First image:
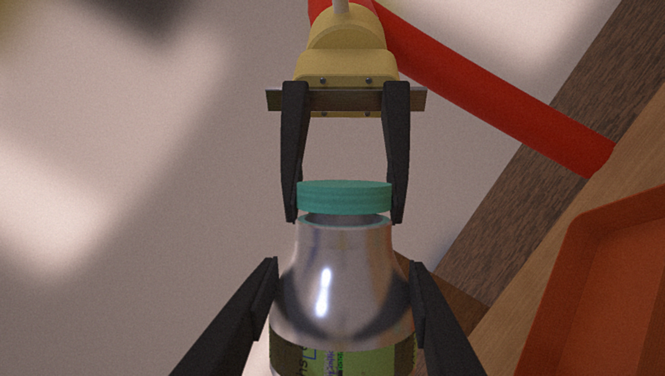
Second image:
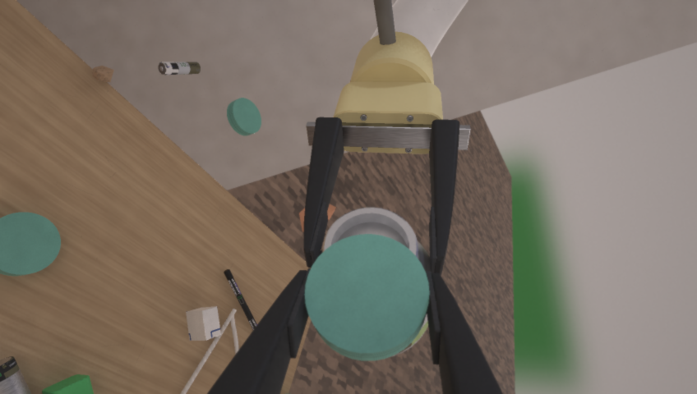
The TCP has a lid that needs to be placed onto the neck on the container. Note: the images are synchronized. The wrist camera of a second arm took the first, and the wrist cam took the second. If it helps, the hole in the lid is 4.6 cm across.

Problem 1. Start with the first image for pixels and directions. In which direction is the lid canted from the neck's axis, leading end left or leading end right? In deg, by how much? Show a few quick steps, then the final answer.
Leading end at (343, 207)
10 mm back along its center line: (344, 188)
If it were straight, that would be at (344, 188)
The difference has a component of 0.1 px right
At about 1.88 px/mm, that's 0.1 / 1.88 = 0.1 mm
Its back end leans asin(0.1 / 10) = 1° that way, so its leading end points left
Final answer: left, 1 deg

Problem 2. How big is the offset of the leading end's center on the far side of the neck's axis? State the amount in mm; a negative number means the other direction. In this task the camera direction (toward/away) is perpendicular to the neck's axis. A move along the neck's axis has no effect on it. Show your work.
The first image: leading end at (343, 207), neck at (343, 218)
The second image: leading end at (367, 299), neck at (369, 246)
Let g be the gap along the axis, d the offset away from the first image's camera, and s the offset to the right in the first image
s ≈ 0.1 mm
In the first image it looks 5.8 mm out along the axis: 0.98 g + 0.18 d = 5.8
In the second image it looks -22.6 mm out along the axis: 0.46 g - 0.88 d + 0.09 s = -22.6
Solving: g = 1.1 mm, d = 26.3 mm
Final answer: 26.3
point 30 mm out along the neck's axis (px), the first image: (344, 154)
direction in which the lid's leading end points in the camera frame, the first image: [-0.01, 1.00, 0.09]
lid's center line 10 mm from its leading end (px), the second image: (366, 291)
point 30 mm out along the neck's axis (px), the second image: (366, 212)
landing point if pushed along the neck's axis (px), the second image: (368, 300)
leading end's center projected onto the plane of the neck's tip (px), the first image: (343, 209)

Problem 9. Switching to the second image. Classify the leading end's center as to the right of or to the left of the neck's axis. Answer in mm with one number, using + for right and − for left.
-3.3

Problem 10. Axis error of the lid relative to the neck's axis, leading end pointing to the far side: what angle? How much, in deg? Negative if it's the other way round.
0

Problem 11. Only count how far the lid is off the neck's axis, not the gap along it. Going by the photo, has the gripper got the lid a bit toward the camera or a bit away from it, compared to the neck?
A bit toward the camera, 26.1 mm.
